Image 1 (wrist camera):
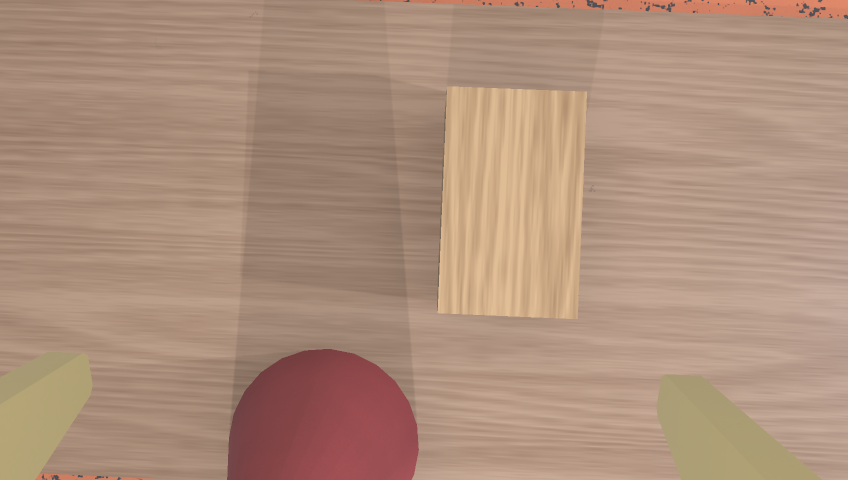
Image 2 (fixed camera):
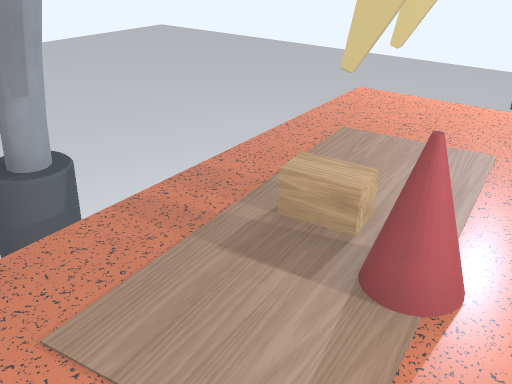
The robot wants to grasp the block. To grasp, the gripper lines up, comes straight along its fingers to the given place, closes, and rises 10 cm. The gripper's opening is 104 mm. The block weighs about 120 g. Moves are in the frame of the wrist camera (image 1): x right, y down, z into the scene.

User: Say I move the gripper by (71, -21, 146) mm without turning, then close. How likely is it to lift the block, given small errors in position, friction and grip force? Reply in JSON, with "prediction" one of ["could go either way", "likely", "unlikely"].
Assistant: {"prediction": "unlikely"}
